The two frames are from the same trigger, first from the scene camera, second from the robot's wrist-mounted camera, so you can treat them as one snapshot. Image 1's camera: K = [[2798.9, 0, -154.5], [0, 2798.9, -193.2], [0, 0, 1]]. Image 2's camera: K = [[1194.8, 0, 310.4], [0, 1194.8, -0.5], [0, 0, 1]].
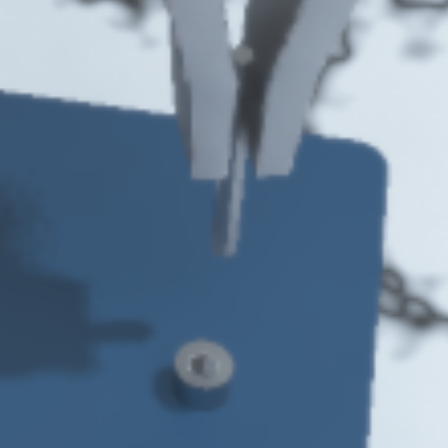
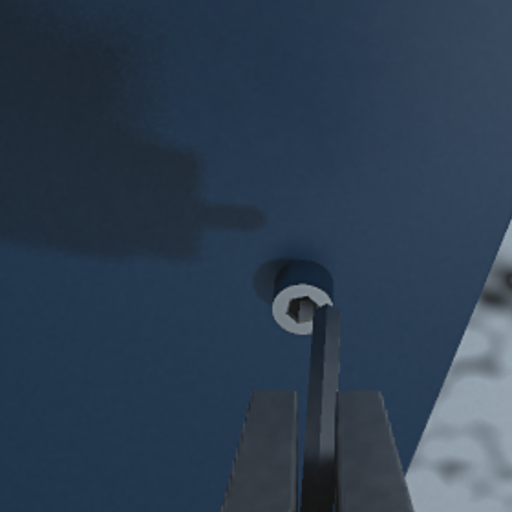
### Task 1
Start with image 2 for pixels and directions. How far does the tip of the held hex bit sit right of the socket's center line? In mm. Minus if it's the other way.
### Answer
3.1
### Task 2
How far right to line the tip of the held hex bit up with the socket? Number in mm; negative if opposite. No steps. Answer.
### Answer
-3.1
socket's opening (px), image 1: [204, 364]
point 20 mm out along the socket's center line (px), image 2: [297, 415]
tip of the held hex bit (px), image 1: [223, 248]
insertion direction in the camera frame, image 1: [0.01, 0.75, 0.67]
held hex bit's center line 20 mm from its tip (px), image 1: [232, 156]
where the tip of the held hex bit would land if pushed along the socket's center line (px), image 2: [328, 249]
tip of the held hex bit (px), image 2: [327, 314]
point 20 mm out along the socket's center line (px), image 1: [214, 275]
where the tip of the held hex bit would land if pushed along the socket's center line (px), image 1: [216, 308]
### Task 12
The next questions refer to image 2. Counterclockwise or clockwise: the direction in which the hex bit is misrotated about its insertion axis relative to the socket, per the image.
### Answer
counterclockwise
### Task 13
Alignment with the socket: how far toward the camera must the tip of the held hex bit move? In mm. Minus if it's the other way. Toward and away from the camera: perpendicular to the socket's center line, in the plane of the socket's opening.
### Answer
-9.9
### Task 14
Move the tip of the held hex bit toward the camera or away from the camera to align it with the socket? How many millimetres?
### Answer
9.9 mm away
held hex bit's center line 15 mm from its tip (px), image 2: [322, 402]
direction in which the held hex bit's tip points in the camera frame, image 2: [0.05, -0.41, 0.91]
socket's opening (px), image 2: [302, 309]
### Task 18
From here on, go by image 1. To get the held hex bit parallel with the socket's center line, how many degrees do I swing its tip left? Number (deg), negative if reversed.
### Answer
1
